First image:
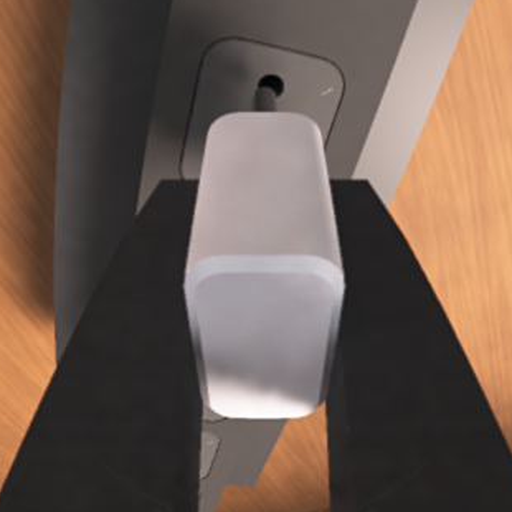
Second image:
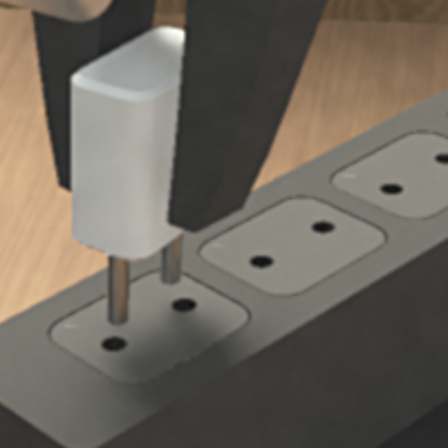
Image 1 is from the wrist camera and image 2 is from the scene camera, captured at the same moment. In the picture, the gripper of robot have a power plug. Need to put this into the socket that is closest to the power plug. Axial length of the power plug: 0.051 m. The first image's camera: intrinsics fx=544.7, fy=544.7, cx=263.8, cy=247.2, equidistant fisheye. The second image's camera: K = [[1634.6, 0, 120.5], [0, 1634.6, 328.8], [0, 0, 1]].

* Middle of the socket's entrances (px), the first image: (259, 129)
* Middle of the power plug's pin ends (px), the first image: (264, 140)
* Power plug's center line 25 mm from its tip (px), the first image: (264, 222)
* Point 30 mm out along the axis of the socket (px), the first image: (262, 210)
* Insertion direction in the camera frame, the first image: [-0.03, -0.60, 0.80]
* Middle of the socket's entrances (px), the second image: (149, 324)
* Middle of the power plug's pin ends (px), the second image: (144, 300)
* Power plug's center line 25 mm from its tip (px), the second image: (148, 187)
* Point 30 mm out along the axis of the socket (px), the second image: (143, 193)
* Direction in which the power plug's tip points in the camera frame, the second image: [-0.02, 0.85, 0.53]
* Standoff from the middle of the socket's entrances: 5.4 mm
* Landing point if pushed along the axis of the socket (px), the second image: (145, 323)
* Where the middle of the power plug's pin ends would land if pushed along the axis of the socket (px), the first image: (263, 128)

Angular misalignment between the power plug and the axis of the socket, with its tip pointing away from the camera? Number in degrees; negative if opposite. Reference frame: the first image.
-5

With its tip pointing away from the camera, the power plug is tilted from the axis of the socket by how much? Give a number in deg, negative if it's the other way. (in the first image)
-5

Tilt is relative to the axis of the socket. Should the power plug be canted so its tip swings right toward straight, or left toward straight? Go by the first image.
Left

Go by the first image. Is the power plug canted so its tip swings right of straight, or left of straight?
Right

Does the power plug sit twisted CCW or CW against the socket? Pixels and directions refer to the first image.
It sits twisted 14° CCW.

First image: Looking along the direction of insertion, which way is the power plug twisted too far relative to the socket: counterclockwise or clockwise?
counterclockwise
